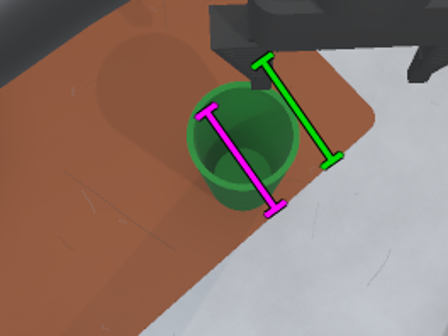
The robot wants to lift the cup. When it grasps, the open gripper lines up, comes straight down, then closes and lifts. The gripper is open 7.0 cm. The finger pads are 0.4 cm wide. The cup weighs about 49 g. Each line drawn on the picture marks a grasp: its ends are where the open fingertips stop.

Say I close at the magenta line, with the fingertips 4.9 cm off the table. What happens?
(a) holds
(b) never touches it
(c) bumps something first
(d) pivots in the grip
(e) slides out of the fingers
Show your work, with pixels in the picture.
Open fingertips: [206, 111] and [275, 209]
Way in: clear.
The fingers overlap it by 4.4 cm from their tips.
Width at the pads: 5.7 cm
Once gripped, the pads press on it about 5° from head-on.
Weight: about 49 g
Center of mass: [242, 158], 0.2 cm horizontally from the middle of where it's gripped
The pads can hold that.
Answer: a
